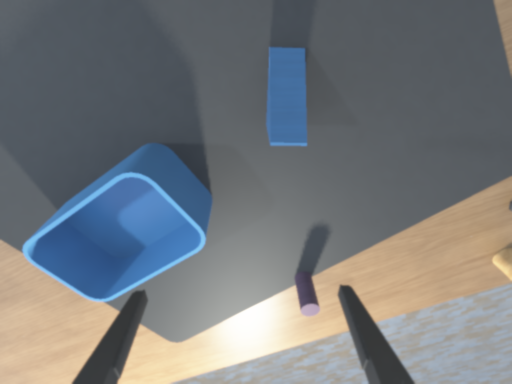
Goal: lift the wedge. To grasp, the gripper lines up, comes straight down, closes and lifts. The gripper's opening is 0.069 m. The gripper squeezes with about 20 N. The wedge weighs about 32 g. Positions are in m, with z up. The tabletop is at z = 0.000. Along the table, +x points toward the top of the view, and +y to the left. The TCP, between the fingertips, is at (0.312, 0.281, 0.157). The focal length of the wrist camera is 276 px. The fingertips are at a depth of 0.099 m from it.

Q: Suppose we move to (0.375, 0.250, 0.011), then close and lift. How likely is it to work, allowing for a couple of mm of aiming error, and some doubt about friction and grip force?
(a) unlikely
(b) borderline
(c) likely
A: b

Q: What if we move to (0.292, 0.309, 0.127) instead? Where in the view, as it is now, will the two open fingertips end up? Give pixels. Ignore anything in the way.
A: (114, 271) and (257, 267)

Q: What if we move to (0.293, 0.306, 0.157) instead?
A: (91, 328) and (267, 323)

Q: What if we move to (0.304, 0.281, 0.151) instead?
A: (155, 298) and (331, 293)

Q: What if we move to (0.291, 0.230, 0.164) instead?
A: (288, 343) and (466, 337)

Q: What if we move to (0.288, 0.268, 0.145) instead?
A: (195, 308) and (350, 303)

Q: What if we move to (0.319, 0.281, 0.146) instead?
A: (151, 260) and (333, 255)
